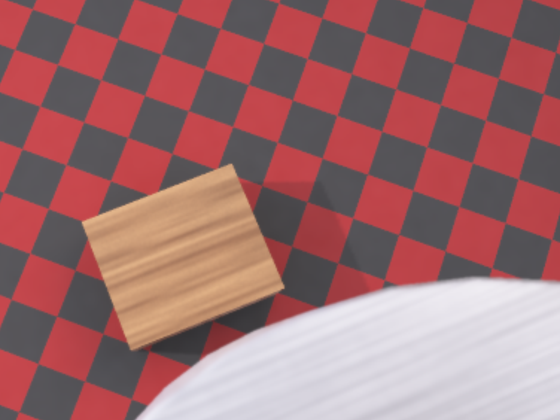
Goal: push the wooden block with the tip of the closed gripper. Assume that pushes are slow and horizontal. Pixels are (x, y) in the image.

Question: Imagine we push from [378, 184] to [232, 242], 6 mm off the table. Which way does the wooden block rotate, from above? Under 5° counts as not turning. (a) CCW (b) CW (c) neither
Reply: c
